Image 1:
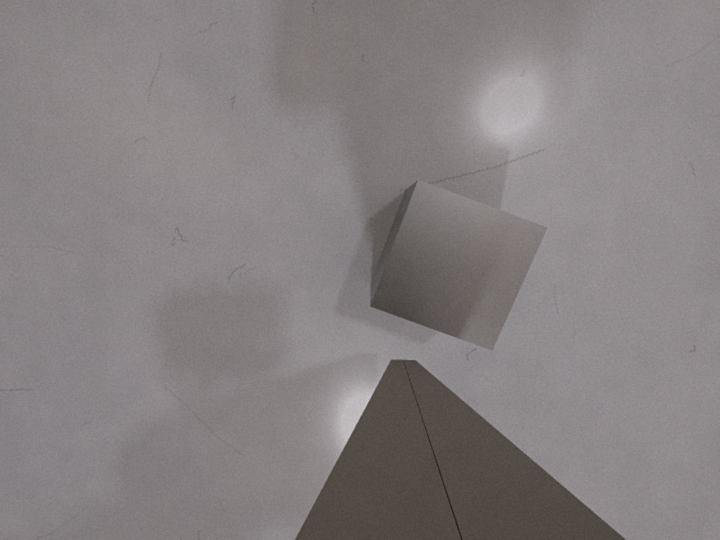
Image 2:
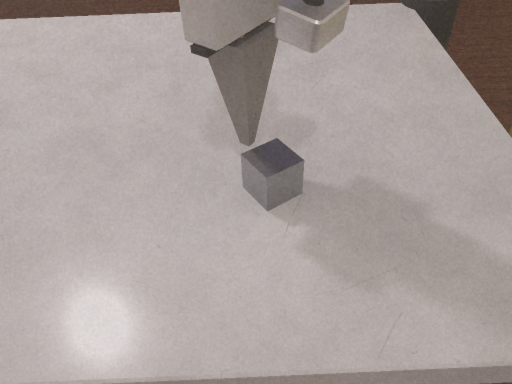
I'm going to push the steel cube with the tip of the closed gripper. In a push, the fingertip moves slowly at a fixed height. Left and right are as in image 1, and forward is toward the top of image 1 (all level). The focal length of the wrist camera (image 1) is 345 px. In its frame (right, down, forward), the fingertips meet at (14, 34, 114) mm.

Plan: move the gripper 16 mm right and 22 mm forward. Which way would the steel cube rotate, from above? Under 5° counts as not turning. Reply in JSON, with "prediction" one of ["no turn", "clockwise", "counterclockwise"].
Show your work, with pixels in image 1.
The push goes from (402, 373) to (453, 308).
In image 1, it goes mostly up.
The center of mass is at (442, 259). Projected to the push's height, it's at (448, 263).
The push's line passes right of the center of mass.
Pushing up, right of the center of mass, turns it counterclockwise.
Answer: {"prediction": "counterclockwise"}
